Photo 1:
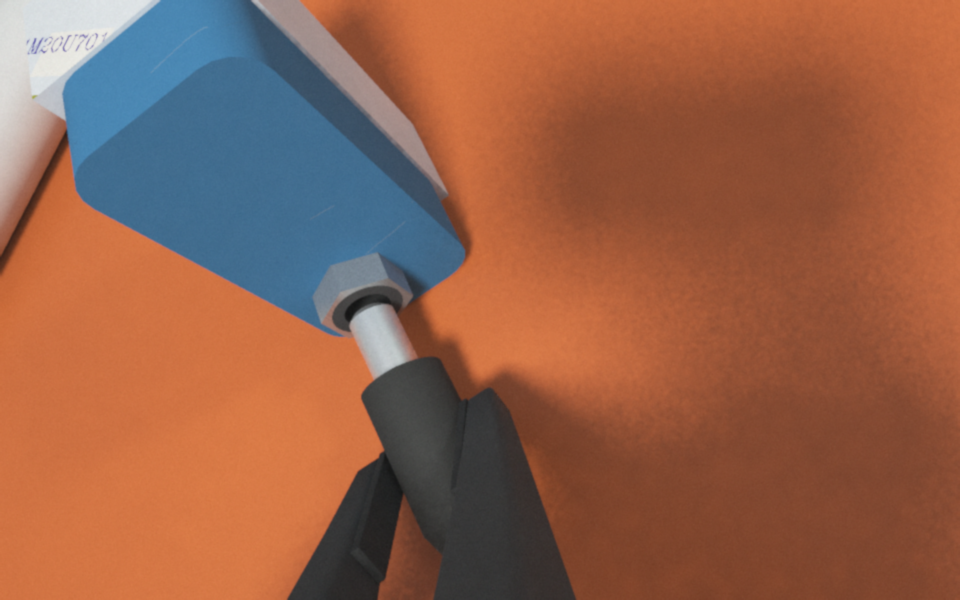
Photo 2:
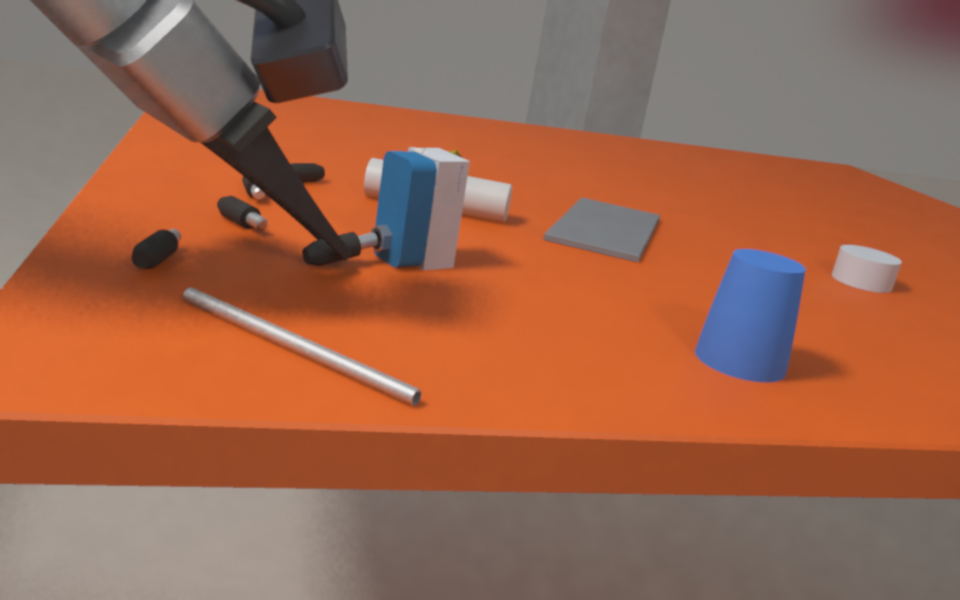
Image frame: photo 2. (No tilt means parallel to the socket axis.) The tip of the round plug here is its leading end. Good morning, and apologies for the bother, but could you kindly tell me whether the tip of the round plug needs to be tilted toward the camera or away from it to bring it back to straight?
Away

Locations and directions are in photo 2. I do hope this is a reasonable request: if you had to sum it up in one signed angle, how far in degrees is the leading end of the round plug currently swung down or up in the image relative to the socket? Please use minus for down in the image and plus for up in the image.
+10°

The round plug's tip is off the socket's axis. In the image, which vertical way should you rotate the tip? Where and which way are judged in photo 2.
Down

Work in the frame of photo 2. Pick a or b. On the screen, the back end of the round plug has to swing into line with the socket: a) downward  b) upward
b
